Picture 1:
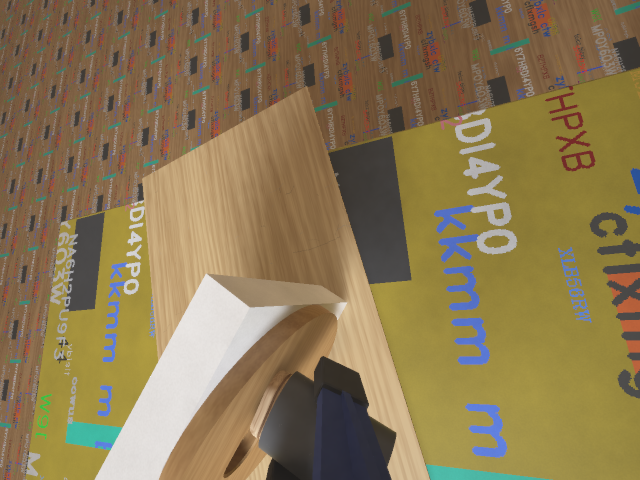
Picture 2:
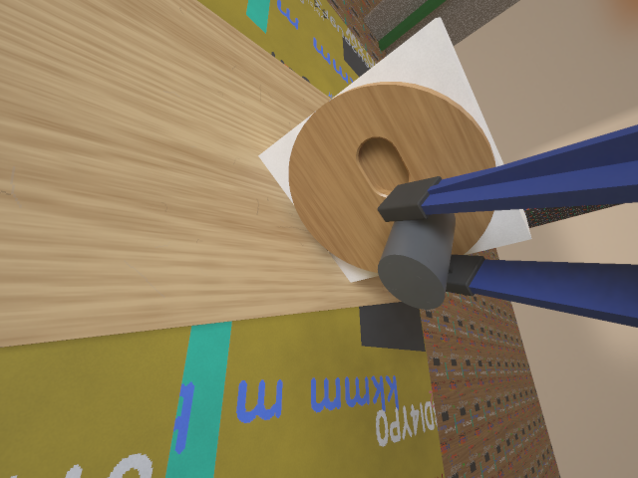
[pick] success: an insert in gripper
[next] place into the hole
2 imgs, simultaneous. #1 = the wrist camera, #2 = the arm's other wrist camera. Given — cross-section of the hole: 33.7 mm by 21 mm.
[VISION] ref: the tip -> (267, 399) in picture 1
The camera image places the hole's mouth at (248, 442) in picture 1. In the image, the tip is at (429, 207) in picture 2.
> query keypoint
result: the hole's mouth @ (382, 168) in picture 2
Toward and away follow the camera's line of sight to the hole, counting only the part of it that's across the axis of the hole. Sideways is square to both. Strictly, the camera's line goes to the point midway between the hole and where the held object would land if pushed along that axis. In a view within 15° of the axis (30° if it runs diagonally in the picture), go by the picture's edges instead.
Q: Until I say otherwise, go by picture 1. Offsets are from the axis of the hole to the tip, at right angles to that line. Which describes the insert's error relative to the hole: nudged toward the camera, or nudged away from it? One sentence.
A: It's nudged toward the camera.
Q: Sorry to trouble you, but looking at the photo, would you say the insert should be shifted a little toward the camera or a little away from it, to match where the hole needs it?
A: away
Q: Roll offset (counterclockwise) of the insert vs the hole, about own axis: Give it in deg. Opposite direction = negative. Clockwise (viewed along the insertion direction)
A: 0
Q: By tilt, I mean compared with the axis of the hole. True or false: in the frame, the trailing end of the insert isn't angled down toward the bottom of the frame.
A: True
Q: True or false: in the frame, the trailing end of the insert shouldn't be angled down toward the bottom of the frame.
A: False
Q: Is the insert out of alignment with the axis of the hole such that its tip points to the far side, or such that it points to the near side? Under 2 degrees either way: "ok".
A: ok
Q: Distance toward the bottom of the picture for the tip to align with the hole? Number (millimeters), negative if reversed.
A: 17.5
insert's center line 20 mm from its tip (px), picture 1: (305, 426)
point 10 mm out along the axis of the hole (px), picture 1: (263, 458)
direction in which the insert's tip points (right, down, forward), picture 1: [-0.87, -0.37, 0.33]
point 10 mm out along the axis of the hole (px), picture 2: (378, 176)
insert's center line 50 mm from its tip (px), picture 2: (411, 277)
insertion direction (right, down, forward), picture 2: [0.39, -0.57, 0.72]
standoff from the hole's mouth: 1.7 mm
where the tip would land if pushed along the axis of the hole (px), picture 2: (430, 206)
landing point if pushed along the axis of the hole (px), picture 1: (264, 397)
